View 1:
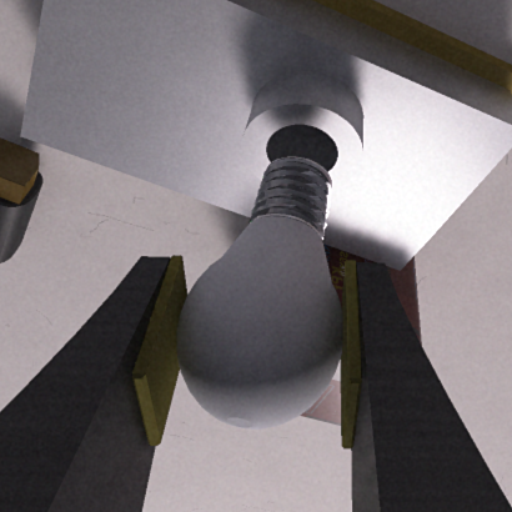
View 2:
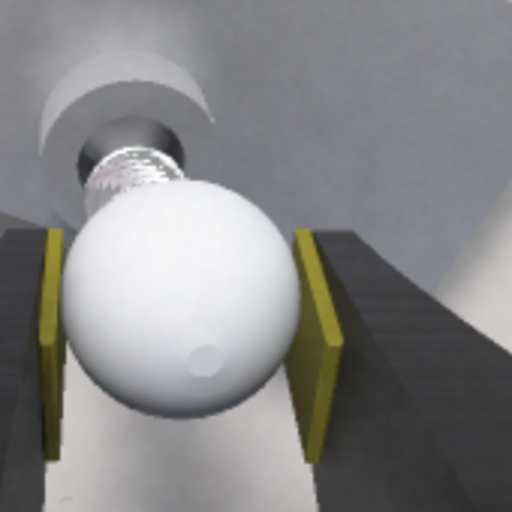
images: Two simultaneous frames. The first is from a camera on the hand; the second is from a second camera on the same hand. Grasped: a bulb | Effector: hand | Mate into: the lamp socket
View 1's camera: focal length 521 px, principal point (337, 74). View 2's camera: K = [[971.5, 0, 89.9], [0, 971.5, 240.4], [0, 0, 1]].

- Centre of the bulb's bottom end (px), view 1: (298, 178)
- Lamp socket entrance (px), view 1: (302, 152)
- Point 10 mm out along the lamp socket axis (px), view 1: (296, 187)
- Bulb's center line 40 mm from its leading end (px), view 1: (243, 405)
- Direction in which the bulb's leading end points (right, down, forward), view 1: [0.13, -0.62, 0.77]
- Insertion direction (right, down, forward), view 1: [0.05, -0.55, 0.83]
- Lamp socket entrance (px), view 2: (131, 166)
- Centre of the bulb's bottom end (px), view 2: (134, 193)
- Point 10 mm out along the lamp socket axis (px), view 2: (137, 200)
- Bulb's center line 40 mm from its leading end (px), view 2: (200, 349)
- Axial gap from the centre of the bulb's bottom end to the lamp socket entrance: 7.8 mm
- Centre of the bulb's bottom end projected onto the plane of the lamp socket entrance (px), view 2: (130, 167)
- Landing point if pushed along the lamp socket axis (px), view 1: (303, 152)
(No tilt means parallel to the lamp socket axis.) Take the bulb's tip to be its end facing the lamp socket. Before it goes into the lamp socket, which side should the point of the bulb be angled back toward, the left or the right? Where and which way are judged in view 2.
It should be angled back toward the right.
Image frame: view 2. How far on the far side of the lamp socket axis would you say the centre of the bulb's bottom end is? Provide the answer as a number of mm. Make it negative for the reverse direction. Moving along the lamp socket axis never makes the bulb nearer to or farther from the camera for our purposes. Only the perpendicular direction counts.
0.1
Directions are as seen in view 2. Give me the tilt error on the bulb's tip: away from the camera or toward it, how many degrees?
Away from the camera, 5°
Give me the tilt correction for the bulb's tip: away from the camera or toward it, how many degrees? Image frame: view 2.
Toward the camera, 5°
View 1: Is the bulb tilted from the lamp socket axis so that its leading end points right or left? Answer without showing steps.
Right
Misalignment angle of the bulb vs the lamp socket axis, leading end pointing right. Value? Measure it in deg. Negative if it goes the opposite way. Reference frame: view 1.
4
